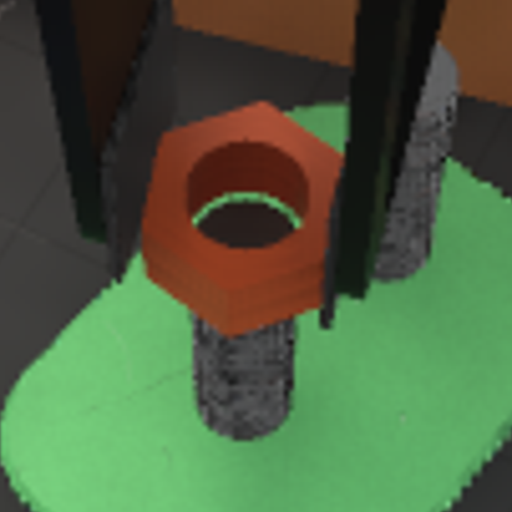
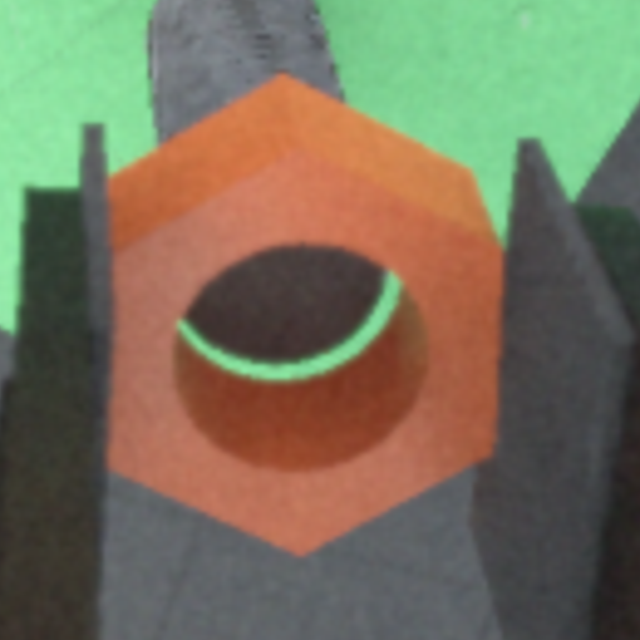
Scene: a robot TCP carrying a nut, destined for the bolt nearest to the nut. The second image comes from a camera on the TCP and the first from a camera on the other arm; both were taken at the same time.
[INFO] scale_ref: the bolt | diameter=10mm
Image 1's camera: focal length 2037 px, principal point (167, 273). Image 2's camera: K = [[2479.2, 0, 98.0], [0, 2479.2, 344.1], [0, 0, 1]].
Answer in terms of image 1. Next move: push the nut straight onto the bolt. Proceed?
Yes. It's lined up and straight, so guide it straight on.
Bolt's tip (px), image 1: (244, 245)
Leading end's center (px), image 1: (246, 244)
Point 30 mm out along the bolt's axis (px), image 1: (246, 44)
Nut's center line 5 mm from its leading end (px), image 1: (246, 215)
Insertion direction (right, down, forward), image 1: [0.03, 0.48, 0.88]
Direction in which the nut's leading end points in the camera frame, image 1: [0.03, 0.47, 0.88]
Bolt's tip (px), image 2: (279, 270)
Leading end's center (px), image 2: (283, 272)
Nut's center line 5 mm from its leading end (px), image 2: (293, 322)
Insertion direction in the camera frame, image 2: [-0.02, -0.44, 0.90]
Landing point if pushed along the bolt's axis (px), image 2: (282, 270)
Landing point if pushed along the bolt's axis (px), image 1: (246, 245)
